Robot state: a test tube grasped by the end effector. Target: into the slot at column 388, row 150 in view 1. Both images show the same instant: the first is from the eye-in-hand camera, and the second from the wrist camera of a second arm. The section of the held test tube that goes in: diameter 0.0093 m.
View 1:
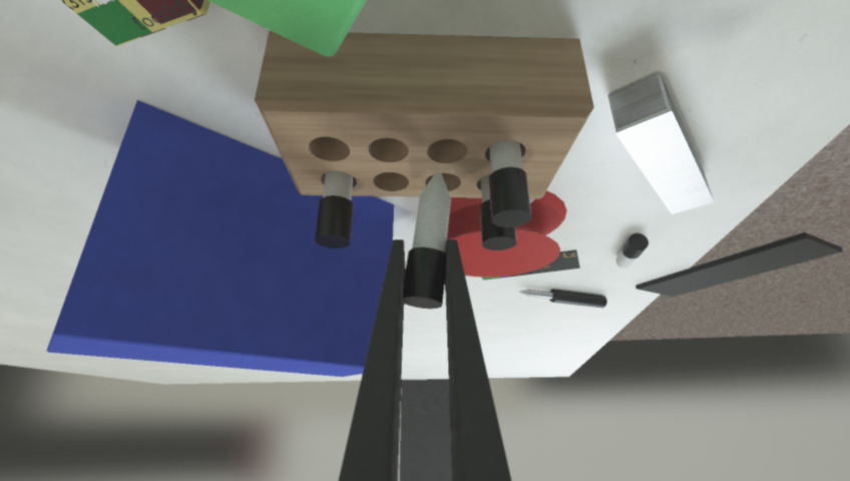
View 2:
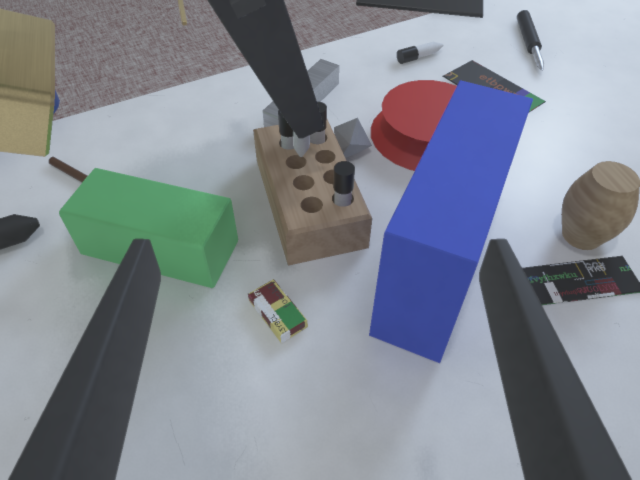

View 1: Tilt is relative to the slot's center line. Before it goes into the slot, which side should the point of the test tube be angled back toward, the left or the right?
It should be angled back toward the left.
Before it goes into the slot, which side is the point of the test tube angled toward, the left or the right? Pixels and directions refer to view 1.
It's angled toward the right.
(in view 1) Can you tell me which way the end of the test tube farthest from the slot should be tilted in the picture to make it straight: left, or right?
Right
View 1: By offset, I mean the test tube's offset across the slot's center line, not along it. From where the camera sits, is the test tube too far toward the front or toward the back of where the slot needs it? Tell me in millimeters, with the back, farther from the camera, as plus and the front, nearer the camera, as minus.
+2.6 mm
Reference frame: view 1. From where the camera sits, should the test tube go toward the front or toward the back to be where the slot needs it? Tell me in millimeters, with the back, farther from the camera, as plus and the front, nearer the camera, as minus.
-2.6 mm
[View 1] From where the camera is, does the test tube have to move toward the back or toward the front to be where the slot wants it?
front
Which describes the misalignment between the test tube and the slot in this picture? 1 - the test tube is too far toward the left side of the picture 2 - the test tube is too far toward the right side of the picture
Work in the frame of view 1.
2
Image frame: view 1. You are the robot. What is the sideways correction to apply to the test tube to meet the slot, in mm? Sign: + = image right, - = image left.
-15.3 mm
